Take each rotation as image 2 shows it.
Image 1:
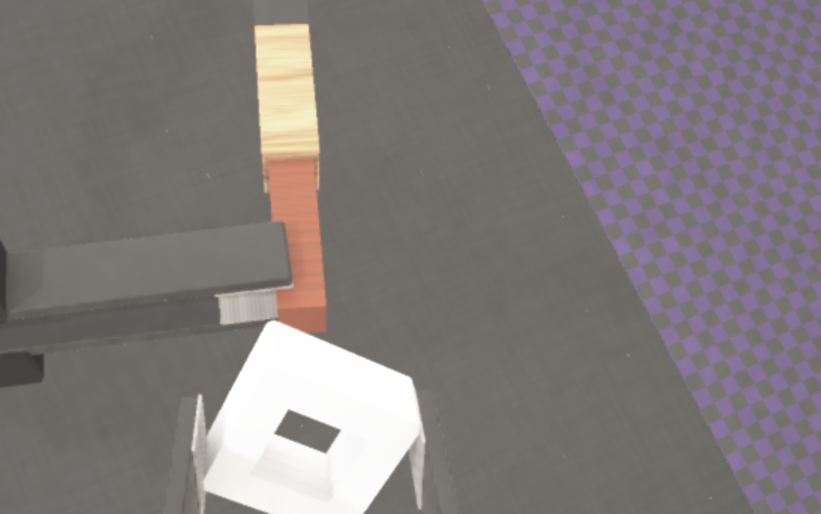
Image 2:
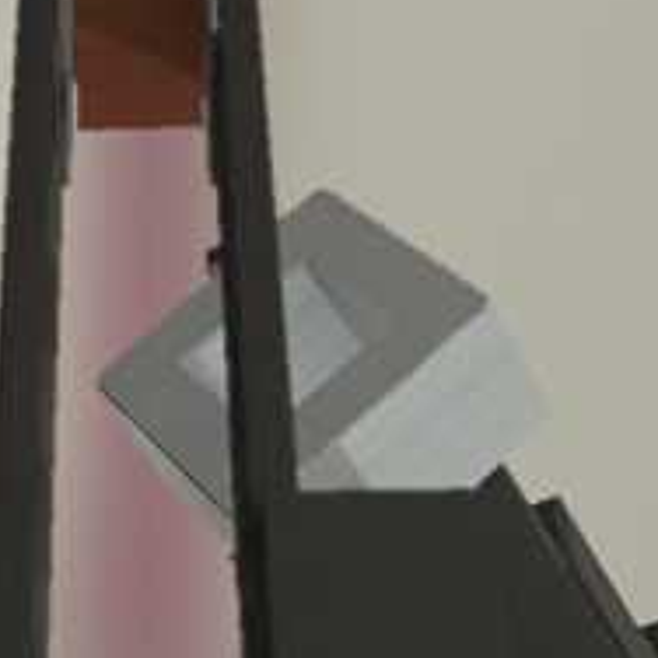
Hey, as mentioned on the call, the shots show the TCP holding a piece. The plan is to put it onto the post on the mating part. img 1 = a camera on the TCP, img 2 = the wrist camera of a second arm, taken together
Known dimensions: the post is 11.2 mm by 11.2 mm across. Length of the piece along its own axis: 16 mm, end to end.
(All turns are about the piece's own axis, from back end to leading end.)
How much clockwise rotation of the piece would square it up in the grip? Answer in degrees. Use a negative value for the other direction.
28
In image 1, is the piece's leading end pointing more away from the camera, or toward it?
away
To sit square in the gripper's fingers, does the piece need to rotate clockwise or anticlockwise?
clockwise
